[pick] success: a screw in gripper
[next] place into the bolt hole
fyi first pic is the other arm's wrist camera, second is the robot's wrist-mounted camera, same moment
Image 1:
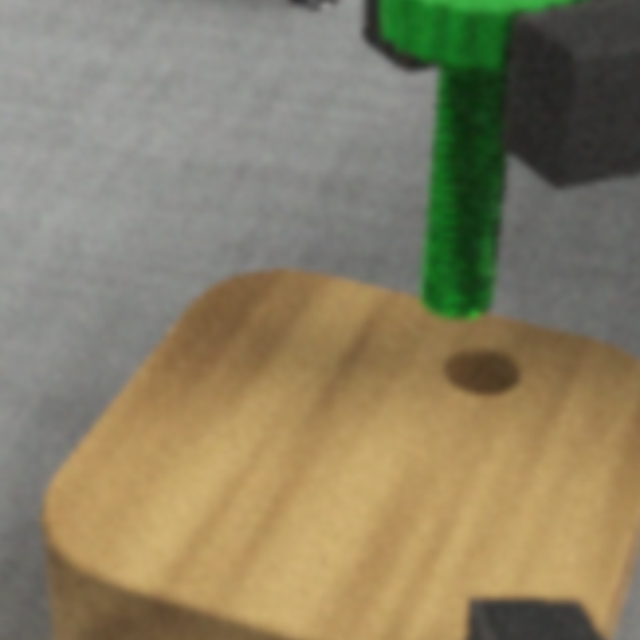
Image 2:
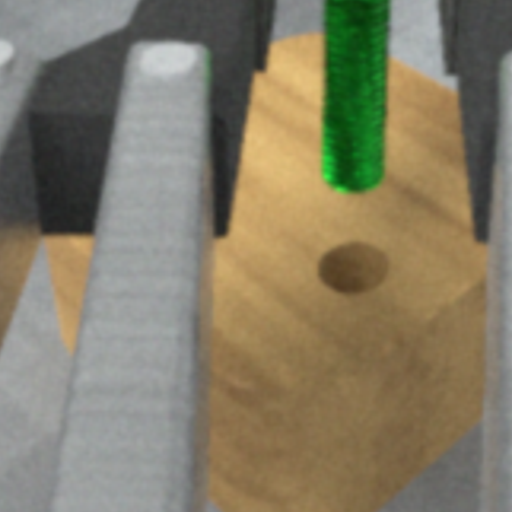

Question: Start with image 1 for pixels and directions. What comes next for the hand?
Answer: Swing the screw's upper end 3° closer to the camera, pivoting on its tip. Shift the screw 3.8 mm right and 2.4 mm farther from the camera. Then push it straight in.
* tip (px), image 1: (456, 302)
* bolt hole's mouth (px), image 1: (481, 371)
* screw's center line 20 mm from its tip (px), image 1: (472, 127)
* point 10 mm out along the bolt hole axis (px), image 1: (492, 296)
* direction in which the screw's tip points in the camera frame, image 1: [0.01, 0.77, 0.63]
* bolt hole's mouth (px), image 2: (353, 267)
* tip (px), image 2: (352, 175)
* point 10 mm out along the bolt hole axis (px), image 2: (350, 201)
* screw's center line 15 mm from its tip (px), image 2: (355, 70)
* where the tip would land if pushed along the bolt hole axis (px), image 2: (355, 241)
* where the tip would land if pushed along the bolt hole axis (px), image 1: (446, 380)
